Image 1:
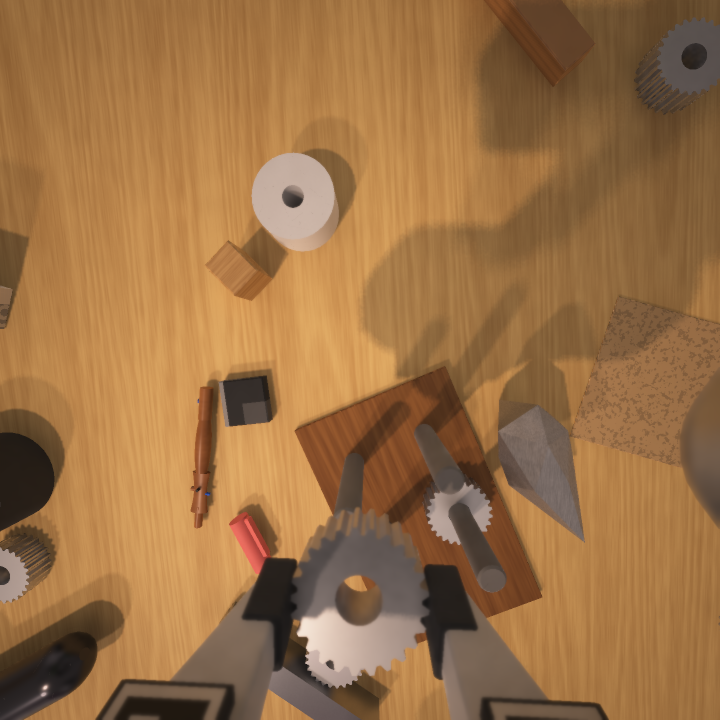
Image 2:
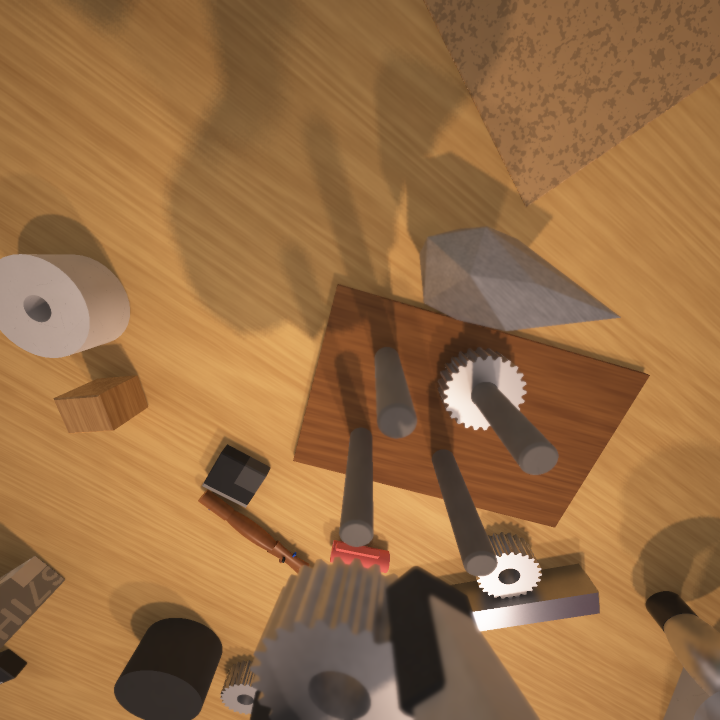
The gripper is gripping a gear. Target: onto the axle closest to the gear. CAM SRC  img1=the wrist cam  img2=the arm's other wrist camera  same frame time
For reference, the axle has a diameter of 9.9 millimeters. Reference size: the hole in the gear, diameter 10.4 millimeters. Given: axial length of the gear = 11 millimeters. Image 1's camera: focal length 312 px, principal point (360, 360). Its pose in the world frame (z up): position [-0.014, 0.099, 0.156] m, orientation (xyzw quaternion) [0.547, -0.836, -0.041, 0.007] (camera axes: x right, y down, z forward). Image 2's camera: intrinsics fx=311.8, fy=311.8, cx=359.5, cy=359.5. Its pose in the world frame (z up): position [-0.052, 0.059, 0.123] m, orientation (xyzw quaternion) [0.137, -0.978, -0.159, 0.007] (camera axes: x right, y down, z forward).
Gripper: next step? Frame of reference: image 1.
Tilt the gear's rear end 9° further from the camera, pivoting on its leading end. Shift the gear 5.3 mm to the left and 4.6 mm further from the camera. Then guide it straight on.
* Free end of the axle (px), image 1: (346, 522)
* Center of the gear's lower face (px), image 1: (361, 569)
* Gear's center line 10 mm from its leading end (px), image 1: (359, 596)
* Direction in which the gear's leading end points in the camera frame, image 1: [0.05, 0.08, 1.00]
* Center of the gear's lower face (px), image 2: (352, 622)
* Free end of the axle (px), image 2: (356, 535)
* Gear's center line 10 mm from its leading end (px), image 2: (341, 684)
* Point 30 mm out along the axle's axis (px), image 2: (349, 668)
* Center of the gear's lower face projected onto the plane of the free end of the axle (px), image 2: (357, 515)
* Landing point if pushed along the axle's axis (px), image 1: (363, 511)
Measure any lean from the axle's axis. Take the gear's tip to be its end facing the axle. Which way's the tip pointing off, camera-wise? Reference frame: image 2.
Away from the camera.
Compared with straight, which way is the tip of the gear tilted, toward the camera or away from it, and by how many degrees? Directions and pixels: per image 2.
Away from the camera, 5°
